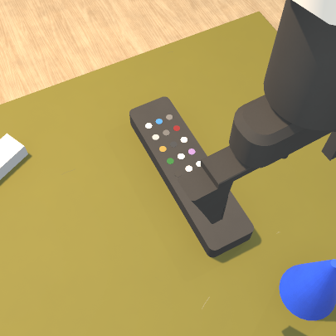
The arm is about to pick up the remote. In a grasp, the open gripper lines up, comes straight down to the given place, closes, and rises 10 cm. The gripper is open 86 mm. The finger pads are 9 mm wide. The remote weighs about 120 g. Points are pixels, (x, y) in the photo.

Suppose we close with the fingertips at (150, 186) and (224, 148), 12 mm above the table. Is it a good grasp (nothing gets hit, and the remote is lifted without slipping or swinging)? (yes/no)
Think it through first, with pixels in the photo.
Way in: clear.
The fingers overlap it by 7 mm from their tips.
Width at the pads: 46 mm
Once gripped, the pads press on it head-on.
Weight: about 120 g
Center of mass: (186, 170), 0 mm horizontally from the middle of where it's gripped
The pads can hold that.
Answer: yes
